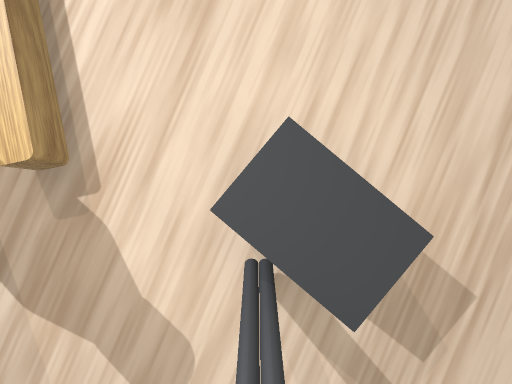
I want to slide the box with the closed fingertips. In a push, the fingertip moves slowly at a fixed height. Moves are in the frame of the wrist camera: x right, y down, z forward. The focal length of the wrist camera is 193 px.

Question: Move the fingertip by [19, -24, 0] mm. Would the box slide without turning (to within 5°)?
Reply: Yes.

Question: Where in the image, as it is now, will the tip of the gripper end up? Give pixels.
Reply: [294, 221]

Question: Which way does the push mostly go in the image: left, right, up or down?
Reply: up

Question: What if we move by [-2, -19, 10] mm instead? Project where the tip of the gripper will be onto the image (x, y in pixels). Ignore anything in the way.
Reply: [254, 227]

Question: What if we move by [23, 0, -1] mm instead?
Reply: [303, 268]

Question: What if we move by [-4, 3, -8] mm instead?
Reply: [251, 280]

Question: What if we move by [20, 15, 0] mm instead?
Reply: [297, 297]
